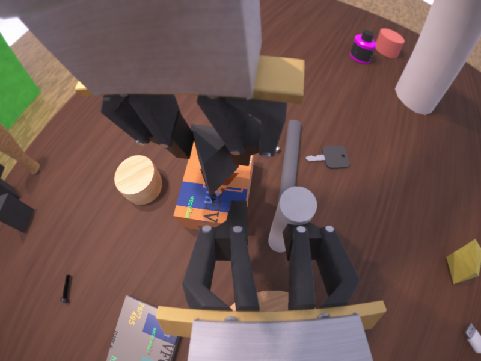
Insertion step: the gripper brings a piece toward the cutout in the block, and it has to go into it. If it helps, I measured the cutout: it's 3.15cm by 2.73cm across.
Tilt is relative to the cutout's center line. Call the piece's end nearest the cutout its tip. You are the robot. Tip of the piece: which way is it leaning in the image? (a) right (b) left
b
